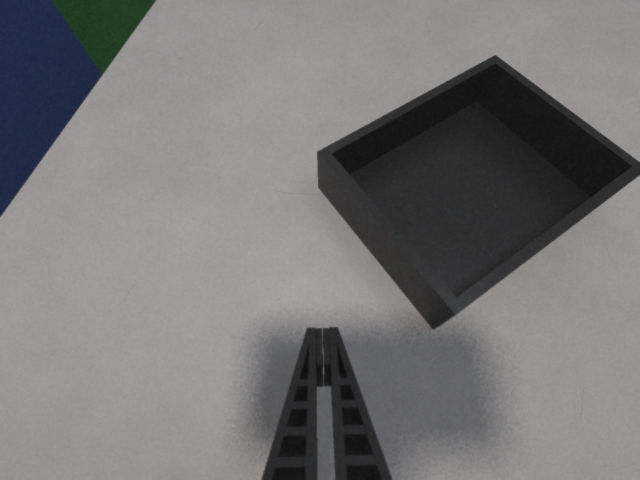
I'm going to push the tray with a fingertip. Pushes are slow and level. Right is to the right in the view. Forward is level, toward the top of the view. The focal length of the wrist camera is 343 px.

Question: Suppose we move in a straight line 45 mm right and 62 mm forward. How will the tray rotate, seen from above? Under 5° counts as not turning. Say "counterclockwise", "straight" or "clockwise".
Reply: clockwise

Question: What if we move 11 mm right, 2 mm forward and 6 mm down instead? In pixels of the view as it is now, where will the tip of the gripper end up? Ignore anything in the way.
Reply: (356, 335)

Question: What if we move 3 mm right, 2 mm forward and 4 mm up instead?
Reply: (332, 328)
